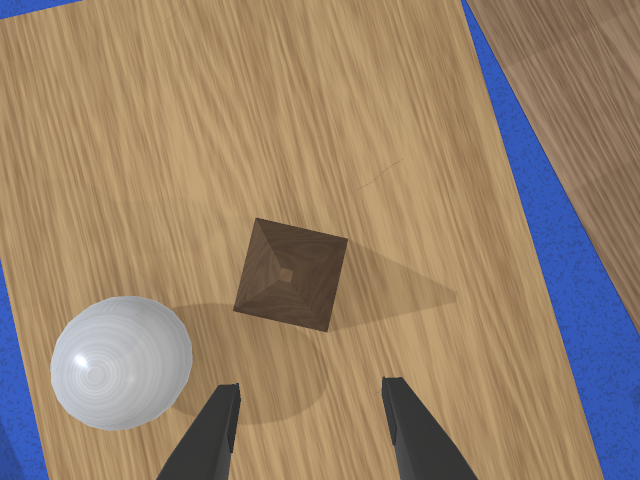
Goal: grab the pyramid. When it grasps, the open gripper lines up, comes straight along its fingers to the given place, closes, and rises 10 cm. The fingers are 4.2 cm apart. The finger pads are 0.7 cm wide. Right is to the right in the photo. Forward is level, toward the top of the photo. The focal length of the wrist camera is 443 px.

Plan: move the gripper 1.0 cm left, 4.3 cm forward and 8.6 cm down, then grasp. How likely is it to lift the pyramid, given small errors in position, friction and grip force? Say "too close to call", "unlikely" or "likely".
too close to call

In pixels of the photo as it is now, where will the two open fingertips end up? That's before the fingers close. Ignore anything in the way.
(247, 256) and (331, 253)
